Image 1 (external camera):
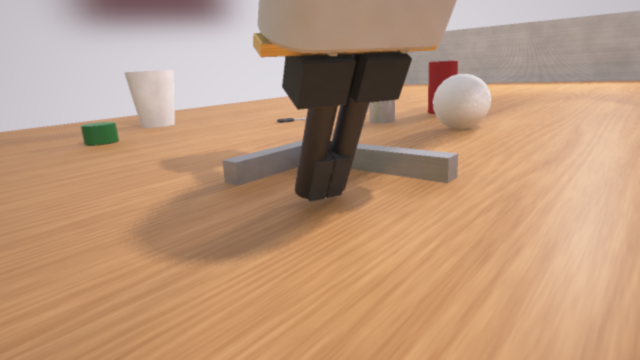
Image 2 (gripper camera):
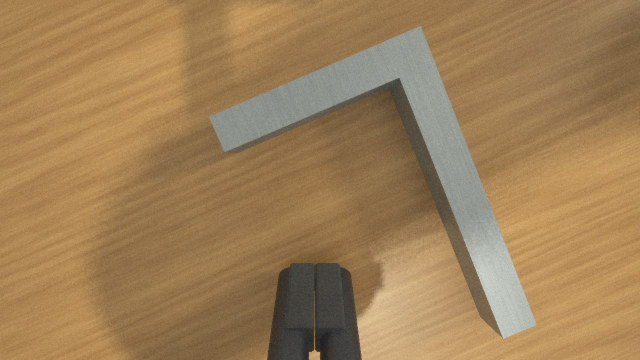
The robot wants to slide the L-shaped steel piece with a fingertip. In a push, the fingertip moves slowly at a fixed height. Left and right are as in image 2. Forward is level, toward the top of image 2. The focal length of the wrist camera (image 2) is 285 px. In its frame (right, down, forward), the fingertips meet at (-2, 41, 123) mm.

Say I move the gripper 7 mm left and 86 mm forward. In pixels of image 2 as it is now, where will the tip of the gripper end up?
(297, 72)

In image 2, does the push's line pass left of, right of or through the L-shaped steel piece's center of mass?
Left of it

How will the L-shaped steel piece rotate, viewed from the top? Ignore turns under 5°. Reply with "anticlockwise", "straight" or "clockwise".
clockwise
